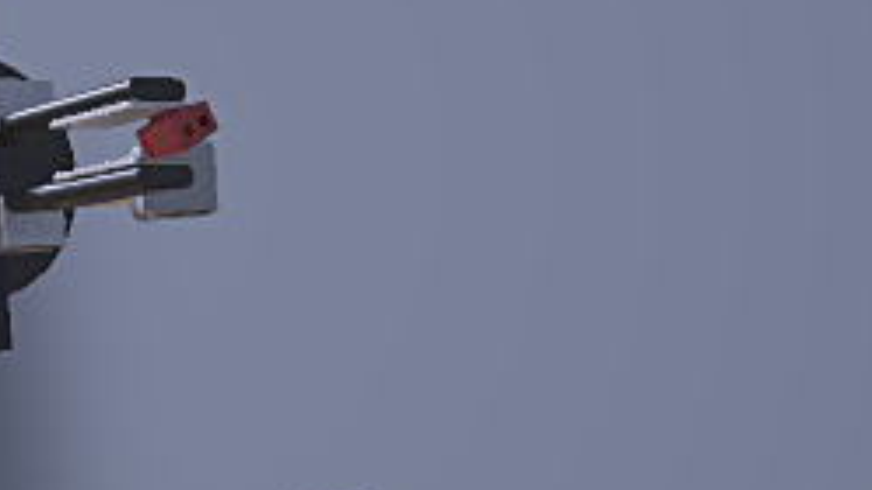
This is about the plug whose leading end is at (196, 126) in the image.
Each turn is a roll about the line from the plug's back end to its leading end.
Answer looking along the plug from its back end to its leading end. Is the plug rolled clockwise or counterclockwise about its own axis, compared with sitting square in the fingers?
Clockwise
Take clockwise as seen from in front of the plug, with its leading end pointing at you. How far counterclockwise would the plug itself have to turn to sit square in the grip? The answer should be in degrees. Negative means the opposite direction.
-26
